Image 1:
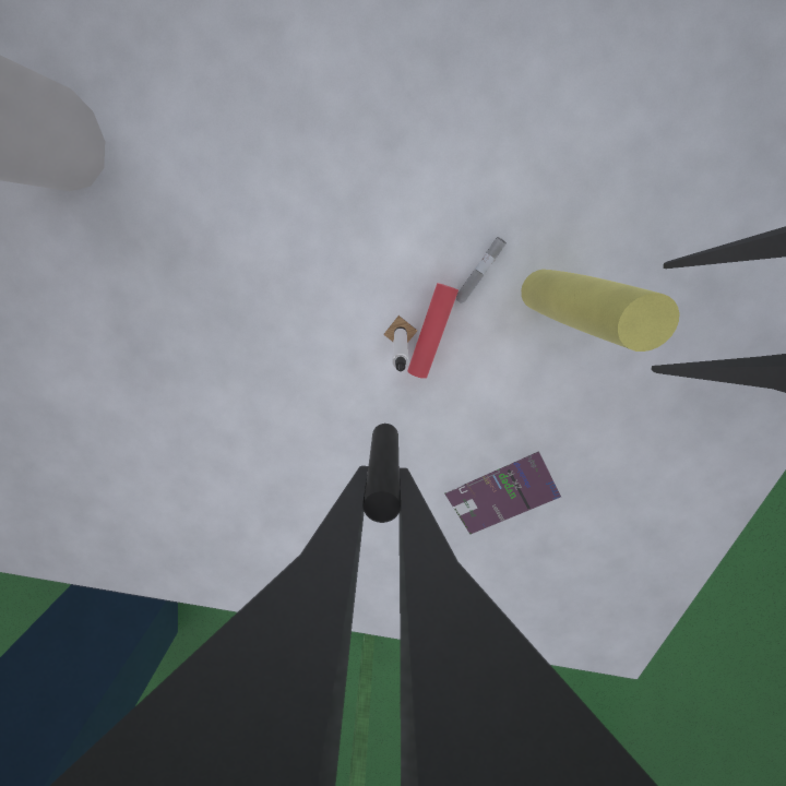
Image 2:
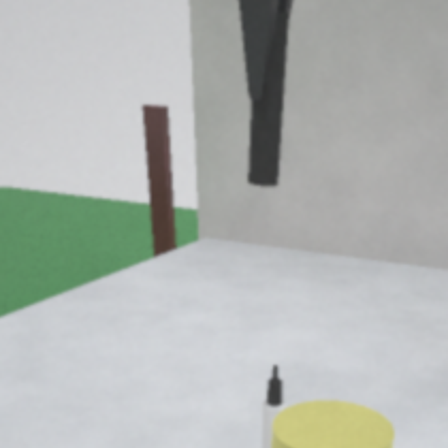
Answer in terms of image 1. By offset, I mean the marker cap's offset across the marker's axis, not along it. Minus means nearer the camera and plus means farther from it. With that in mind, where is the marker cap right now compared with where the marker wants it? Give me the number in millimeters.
+7.8 mm
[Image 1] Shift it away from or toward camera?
Toward
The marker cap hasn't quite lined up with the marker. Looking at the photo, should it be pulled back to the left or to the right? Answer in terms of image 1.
It should be pulled back to the right.
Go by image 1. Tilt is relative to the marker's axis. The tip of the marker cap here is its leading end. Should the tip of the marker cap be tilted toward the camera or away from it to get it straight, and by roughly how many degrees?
Toward the camera, 3°
